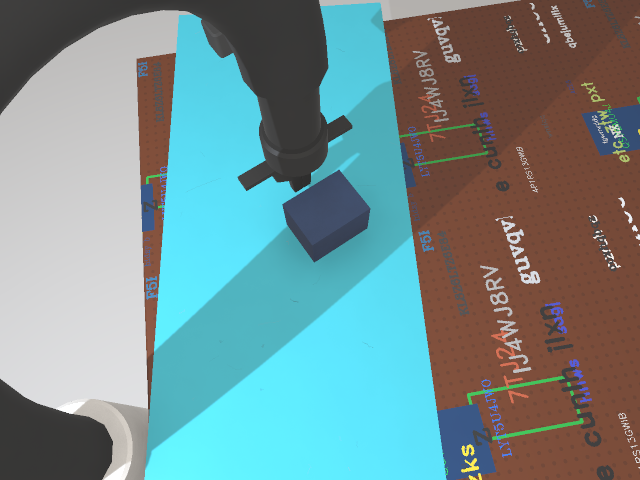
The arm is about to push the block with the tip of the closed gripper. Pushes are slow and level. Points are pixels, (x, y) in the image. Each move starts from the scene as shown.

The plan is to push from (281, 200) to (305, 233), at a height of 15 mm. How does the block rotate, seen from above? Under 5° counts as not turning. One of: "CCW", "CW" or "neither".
CCW

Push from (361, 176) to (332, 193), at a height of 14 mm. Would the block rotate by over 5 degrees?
Yes

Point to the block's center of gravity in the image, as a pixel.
(326, 216)
